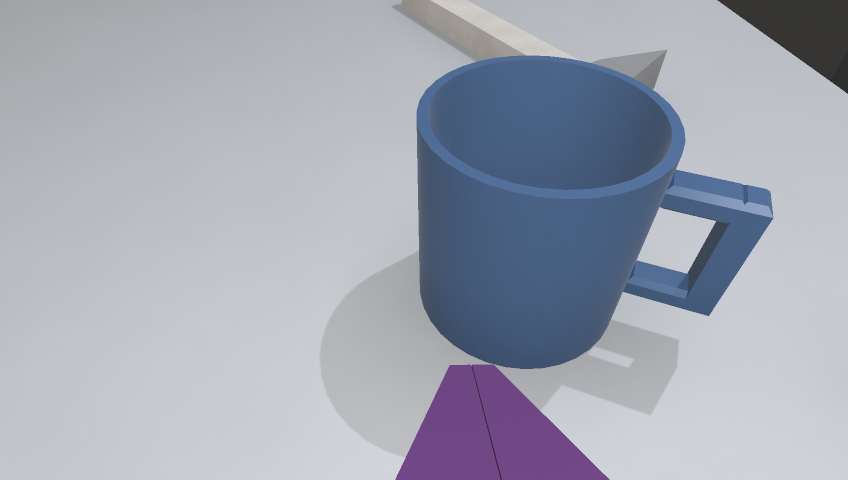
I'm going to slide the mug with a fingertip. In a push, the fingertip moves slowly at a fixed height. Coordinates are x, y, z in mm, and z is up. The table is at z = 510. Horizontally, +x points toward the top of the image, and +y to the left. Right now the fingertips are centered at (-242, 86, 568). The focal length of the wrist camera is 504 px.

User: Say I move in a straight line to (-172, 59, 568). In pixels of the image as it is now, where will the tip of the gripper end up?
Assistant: (543, 188)

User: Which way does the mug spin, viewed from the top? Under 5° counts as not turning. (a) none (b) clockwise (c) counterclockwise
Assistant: a

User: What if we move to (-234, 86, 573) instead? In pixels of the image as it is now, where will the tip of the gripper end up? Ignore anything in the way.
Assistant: (469, 352)

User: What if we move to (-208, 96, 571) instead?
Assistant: (422, 269)

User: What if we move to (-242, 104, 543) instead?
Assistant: (393, 446)
